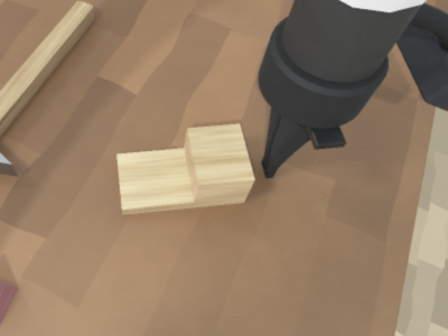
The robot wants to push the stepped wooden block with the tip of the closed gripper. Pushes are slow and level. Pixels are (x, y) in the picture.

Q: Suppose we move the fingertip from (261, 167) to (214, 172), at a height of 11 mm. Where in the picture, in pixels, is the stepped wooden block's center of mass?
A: (200, 169)

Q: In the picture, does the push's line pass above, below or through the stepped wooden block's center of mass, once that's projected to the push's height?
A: Through it

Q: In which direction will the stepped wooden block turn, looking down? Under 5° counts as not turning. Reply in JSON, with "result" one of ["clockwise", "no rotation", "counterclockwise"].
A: {"result": "no rotation"}
